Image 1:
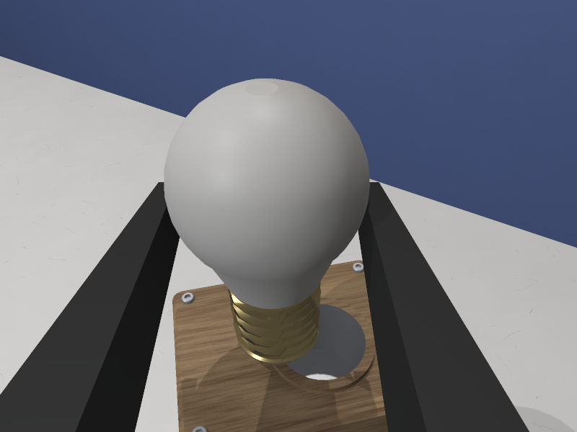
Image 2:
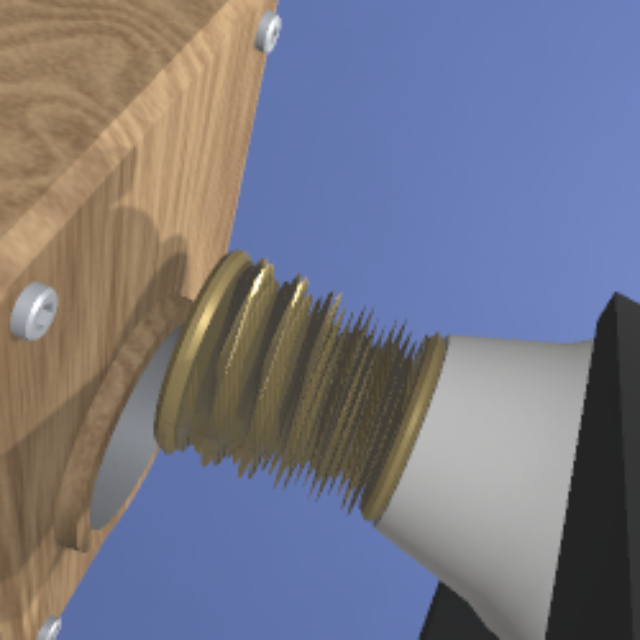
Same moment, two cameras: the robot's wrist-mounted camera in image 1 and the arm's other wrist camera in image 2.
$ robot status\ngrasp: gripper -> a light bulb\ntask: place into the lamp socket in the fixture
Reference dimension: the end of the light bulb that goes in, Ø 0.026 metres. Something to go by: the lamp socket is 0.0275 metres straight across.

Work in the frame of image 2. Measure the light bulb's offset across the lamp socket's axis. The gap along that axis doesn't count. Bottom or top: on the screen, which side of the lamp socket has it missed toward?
top
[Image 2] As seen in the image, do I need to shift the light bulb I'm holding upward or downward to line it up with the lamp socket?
downward
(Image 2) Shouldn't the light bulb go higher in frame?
No
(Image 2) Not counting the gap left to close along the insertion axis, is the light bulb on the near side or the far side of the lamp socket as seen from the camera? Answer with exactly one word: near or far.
near
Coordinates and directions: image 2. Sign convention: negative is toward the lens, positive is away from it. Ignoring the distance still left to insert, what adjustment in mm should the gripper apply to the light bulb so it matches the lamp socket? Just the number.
7.8
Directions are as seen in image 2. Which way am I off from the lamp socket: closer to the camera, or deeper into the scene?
Closer to the camera.
